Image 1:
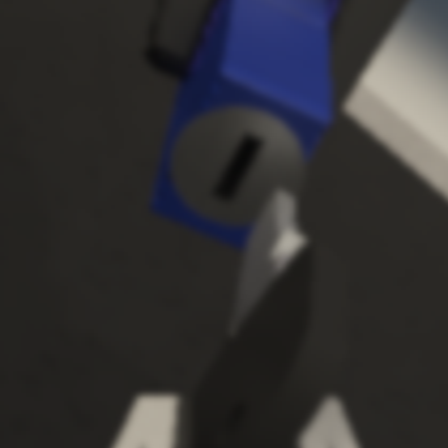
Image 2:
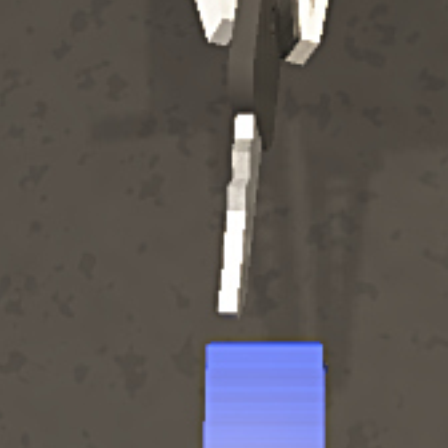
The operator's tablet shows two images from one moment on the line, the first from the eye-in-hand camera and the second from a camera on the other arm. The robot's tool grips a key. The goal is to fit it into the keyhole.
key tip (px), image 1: [279, 203]
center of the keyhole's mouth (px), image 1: [237, 168]
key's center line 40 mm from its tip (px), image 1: [248, 434]
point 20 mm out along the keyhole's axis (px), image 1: [226, 274]
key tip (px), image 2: [229, 315]
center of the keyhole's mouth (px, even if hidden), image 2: [266, 369]
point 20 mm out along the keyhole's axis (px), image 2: [267, 215]
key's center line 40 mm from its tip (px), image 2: [261, 25]
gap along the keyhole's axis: 6.2 mm
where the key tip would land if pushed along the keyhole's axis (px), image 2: [227, 365]
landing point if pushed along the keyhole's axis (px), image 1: [281, 173]
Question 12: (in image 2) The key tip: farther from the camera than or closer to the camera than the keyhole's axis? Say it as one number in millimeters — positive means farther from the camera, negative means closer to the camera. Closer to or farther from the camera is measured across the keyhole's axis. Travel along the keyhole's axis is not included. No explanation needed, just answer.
-1.3
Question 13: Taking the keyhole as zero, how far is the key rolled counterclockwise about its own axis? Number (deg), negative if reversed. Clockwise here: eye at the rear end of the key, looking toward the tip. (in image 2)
-6
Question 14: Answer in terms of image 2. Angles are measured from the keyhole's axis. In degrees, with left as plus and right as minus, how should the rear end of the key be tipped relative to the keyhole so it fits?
+5°
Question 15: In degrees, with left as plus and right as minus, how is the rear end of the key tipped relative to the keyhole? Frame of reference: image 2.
-5°
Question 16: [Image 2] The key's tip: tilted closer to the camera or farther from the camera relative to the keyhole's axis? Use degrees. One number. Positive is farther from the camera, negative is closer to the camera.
6
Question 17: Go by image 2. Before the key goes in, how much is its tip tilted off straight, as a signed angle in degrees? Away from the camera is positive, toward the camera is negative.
+6°
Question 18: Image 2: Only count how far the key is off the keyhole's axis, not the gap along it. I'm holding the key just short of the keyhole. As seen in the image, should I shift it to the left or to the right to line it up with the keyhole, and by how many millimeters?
To the right, 4.5 mm
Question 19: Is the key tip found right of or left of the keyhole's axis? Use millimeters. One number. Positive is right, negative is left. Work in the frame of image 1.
4.6
